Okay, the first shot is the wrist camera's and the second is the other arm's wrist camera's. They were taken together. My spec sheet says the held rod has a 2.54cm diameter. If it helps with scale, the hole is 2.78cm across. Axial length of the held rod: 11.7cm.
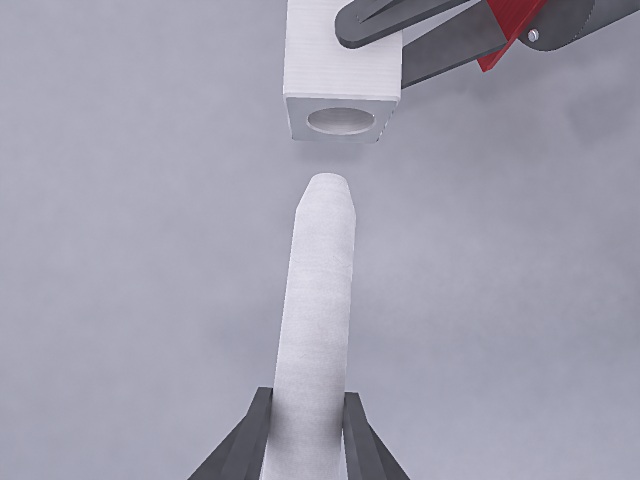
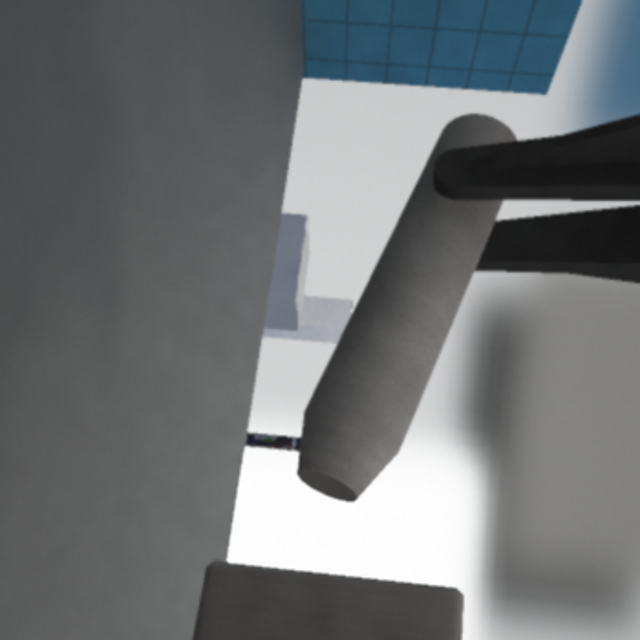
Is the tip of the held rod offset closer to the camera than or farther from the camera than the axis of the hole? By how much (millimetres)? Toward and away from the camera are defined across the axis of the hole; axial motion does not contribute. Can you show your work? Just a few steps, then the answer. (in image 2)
Image 2: tip at (326, 486), hole at (347, 589)
Image 1: tip at (328, 182), hole at (340, 122)
Let g be the gap along the axis, d the offset away from image 2's camera, and s the offset to the right in image 2
s ≈ -7.3 mm
In image 2 it looks 23.0 mm out along the axis: 0.99 g - 0.15 d = 23.0
In image 1 it looks -4.0 mm across the axis (right is positive): -1.0 d - 0.05 s = -4.0
Solving: g = 23.9 mm, d = 4.4 mm
Answer: Farther, 4.4 mm

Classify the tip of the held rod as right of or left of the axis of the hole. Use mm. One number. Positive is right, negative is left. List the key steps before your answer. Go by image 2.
Tip at (326, 486), hole at (347, 589)
Gap along the axis ≈ 23.8 mm
Pushed straight in, it lands at (313, 588)
Its miss has a component of 33.5 px left
Scale that way ≈ 4.57 px/mm
Offset = 33.5 / 4.57 = 7.3 mm
Answer: -7.3

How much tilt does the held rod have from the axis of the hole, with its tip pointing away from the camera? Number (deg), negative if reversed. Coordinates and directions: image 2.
-1

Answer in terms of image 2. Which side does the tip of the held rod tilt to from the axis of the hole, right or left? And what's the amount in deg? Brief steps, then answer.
Tip at (326, 486)
50 mm back along its center line: (401, 321)
If it were straight, that would be at (349, 307)
The difference has a component of 52.8 px right
At about 3.78 px/mm, that's 52.8 / 3.78 = 14.0 mm
Its tail end leans asin(14.0 / 50) = 16° that way, so its tip points left
Answer: Left, 16°
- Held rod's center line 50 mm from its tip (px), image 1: (317, 296)
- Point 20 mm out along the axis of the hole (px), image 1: (338, 169)
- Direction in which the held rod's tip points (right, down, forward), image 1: [0.11, -0.94, 0.33]
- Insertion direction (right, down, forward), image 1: [0.05, -1.00, 0.06]
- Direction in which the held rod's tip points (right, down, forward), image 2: [-0.40, 0.84, -0.37]
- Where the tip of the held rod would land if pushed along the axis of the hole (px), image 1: (331, 128)

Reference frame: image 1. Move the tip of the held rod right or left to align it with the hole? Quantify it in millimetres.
Right, 3.9 mm

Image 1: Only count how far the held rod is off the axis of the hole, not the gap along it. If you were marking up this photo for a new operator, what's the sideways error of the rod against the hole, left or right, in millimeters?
Left, 3.9 mm
